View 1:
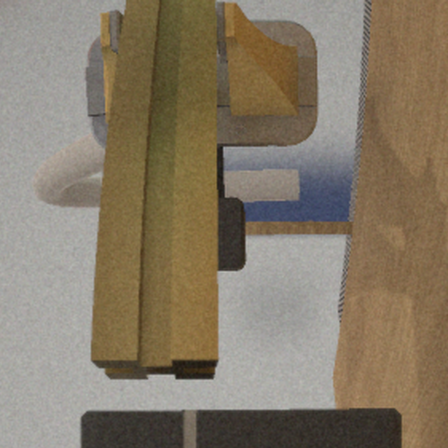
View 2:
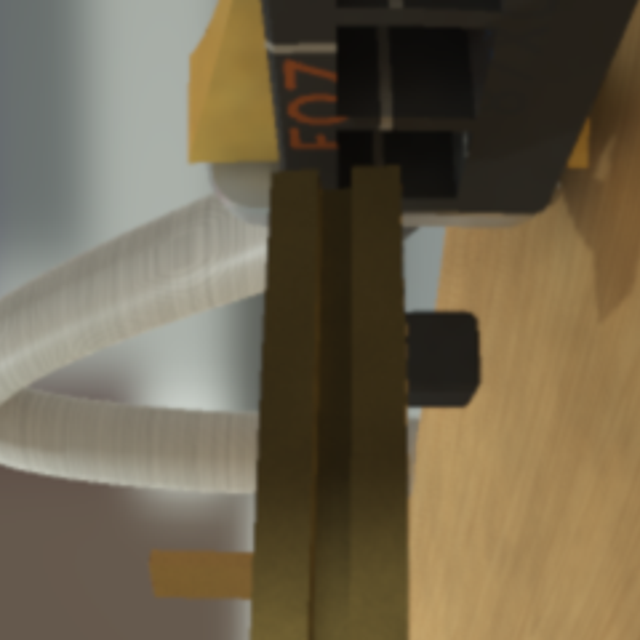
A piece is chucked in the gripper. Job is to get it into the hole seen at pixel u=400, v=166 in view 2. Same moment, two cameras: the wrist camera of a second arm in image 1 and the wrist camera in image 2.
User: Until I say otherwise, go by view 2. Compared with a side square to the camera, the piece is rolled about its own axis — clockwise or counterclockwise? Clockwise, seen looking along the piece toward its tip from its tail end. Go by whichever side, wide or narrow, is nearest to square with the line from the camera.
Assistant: Counterclockwise

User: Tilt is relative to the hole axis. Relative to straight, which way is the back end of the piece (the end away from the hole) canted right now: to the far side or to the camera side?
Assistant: Camera side

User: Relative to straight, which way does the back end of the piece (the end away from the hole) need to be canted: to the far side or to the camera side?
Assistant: Far side

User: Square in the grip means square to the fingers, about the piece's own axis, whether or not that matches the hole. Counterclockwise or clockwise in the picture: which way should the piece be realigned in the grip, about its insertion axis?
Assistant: clockwise

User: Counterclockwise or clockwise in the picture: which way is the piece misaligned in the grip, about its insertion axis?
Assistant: counterclockwise
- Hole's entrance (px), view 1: (217, 410)
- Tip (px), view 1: (158, 370)
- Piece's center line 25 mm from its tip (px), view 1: (161, 238)
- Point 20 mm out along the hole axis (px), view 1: (216, 297)
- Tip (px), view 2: (340, 204)
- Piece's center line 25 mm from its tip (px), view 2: (339, 340)
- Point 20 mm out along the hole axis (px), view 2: (405, 273)
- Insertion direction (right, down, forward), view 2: [0.01, -0.97, 0.23]
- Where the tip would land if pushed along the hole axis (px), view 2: (340, 169)
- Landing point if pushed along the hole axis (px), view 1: (158, 410)
